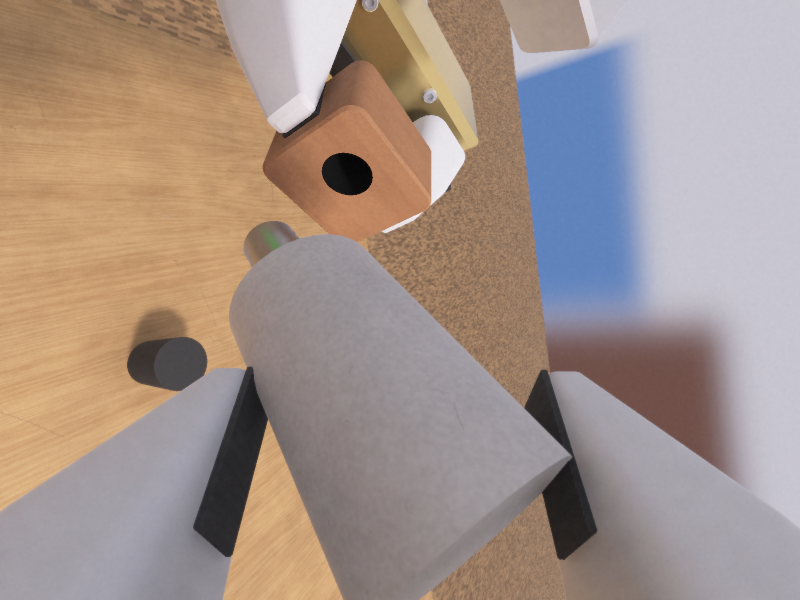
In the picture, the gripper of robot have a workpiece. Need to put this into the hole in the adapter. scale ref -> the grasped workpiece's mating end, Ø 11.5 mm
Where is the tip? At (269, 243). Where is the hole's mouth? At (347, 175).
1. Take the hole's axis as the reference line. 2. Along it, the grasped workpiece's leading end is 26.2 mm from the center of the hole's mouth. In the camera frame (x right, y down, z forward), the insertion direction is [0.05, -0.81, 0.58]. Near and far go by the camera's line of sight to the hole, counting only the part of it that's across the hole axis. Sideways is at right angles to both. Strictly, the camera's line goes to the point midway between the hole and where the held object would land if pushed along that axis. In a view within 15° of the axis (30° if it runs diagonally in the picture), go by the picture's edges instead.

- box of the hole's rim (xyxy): [321, 152, 372, 195]
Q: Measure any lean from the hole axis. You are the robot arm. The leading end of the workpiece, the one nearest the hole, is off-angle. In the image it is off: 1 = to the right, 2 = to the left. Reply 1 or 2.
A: 2
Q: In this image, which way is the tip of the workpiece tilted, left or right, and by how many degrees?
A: Left, 31.0 degrees
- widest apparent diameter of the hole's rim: 52 px
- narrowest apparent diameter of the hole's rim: 41 px
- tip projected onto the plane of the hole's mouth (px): (293, 167)
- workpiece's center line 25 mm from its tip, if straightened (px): (236, 344)
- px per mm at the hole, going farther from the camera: 3.2
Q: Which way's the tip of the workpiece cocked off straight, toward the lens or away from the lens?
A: Away
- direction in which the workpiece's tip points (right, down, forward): [-0.55, -0.62, 0.56]
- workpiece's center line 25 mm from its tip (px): (320, 317)
